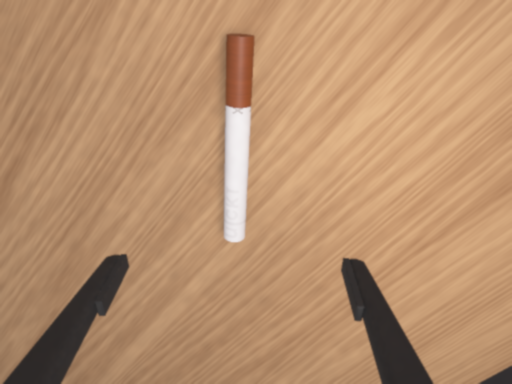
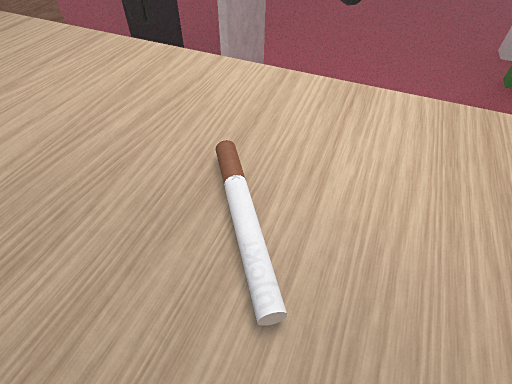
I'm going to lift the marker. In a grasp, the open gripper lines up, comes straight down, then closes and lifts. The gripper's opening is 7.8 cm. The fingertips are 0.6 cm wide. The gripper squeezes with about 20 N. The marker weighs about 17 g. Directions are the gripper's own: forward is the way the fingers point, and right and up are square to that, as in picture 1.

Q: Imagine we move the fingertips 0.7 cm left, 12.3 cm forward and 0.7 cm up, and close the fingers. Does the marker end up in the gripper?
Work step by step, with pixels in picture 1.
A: Open fingertips: (177, 130) and (297, 131)
Their height above the table: 0.6 cm
Way in: clear.
The fingers overlap it by 1.0 cm from their tips.
Width at the pads: 1.5 cm
Once gripped, the pads press on it head-on.
Weight: about 17 g
Center of mass: (237, 148), 1.2 cm horizontally from the middle of where it's gripped
The pads can hold that.
Answer: Yes

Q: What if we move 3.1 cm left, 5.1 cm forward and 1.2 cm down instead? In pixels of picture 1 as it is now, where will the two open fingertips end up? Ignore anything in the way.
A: (105, 212) and (258, 215)

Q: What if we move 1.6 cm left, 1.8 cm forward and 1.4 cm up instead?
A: (97, 201) and (296, 203)

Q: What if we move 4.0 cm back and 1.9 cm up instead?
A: (63, 305) and (380, 311)

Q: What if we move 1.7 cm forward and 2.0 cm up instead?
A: (134, 190) and (338, 193)

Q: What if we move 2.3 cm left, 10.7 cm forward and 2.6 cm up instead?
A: (141, 108) and (273, 110)

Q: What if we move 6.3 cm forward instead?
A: (168, 181) and (319, 183)

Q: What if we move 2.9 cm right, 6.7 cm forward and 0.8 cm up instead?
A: (224, 165) and (376, 167)
